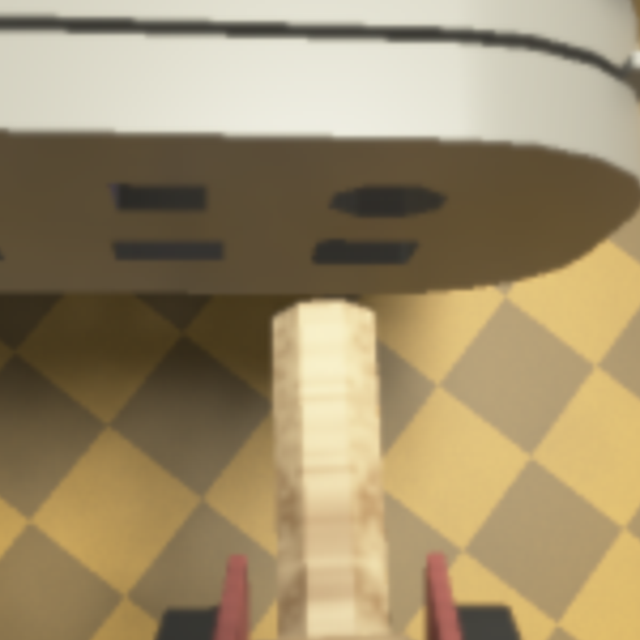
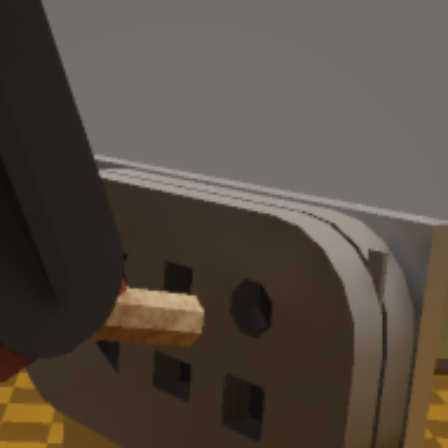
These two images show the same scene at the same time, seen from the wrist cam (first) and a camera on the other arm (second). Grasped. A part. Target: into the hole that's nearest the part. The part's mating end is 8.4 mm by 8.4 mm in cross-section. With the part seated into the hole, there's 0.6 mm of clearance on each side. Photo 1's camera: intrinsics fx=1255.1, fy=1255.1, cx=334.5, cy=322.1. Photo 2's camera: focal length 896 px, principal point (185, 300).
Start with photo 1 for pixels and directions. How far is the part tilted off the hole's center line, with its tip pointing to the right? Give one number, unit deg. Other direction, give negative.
-2
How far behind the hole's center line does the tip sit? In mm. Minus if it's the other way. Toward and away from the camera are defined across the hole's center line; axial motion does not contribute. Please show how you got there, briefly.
Photo 1: tip at (324, 318), hole at (387, 202)
Photo 2: tip at (187, 320), hole at (250, 308)
Let g be the gap along the axis, d the offset away from photo 1's camera, and s the offset to the right in photo 1
s ≈ -5.5 mm
In photo 1 it looks 9.7 mm out along the axis: 0.96 g + 0.28 d + 0.01 s = 9.7
In photo 2 it looks 0.1 mm across the axis (down is positive): 0.97 d + 0.25 s = 0.1
Solving: g = 9.7 mm, d = 1.5 mm
Answer: 1.5
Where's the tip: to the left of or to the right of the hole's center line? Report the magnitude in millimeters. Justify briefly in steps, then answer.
Tip at (324, 318), hole at (387, 202)
Gap along the axis ≈ 9.7 mm
Pushed straight in, it lands at (323, 207)
Its miss has a component of 64.6 px to the left
Scale that way ≈ 11.74 px/mm
Offset = 64.6 / 11.74 = 5.5 mm
Answer: 5.5 mm left
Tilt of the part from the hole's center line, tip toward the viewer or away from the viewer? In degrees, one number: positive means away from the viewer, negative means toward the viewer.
12
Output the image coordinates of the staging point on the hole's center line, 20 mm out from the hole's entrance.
(392, 438)
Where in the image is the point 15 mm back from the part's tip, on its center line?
(330, 492)
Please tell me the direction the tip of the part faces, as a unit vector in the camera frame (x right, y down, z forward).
[-0.04, -0.92, 0.38]
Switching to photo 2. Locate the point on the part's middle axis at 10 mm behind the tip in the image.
(142, 316)
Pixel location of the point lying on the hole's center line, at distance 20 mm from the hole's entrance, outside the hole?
(161, 324)
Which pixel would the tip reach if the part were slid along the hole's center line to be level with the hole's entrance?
(228, 313)
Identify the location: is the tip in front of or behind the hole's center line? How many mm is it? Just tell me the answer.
5.7 mm behind
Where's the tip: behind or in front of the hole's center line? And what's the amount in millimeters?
5.7 mm behind
